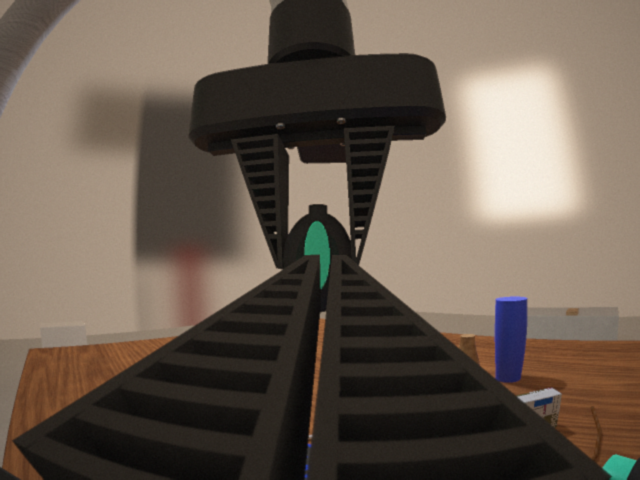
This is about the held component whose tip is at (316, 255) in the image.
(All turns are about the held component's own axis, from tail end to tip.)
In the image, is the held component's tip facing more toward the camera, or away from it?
toward
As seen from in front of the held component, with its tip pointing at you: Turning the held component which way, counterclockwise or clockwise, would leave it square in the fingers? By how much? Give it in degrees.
counterclockwise, 2°
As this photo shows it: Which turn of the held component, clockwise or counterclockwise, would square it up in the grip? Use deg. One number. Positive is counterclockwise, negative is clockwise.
2
